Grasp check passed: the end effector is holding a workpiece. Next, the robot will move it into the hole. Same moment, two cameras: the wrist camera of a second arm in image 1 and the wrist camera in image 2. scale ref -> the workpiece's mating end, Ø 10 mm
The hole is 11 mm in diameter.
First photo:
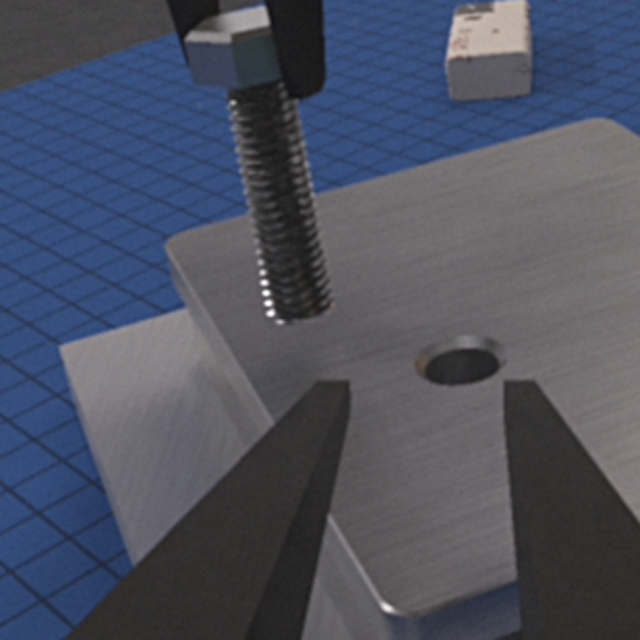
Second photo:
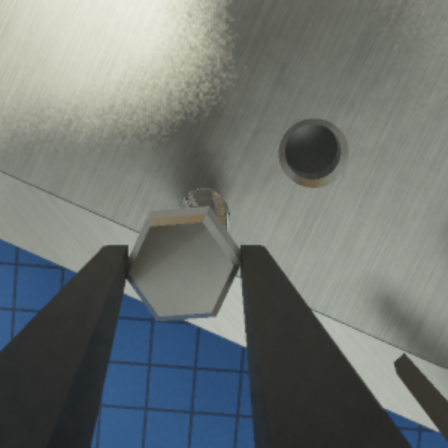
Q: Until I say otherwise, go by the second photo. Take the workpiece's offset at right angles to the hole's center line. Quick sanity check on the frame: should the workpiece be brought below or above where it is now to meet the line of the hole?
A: Above

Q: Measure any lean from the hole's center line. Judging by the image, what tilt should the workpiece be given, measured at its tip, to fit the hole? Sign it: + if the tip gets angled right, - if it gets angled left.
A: -4°

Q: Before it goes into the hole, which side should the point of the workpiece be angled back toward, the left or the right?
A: It should be angled back toward the left.

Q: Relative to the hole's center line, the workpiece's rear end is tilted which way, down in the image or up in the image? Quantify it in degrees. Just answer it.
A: up, 3 deg

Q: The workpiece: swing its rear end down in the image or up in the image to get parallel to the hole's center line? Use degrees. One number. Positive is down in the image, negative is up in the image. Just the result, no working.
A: 3
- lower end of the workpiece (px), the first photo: (302, 312)
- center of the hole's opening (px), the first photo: (460, 359)
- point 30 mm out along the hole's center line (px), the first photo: (436, 170)
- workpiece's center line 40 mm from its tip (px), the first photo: (252, 50)
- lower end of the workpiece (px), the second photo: (203, 213)
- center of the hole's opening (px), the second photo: (313, 153)
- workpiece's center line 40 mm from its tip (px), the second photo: (183, 262)
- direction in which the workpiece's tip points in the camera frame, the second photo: [0.07, -0.07, 0.99]
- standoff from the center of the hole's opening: 6.8 mm
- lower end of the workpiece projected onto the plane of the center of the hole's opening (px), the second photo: (204, 205)
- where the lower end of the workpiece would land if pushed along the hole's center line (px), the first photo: (309, 351)

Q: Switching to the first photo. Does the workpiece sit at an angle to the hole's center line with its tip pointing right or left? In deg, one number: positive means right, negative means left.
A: 1

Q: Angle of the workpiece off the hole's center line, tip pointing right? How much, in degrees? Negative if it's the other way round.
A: 1
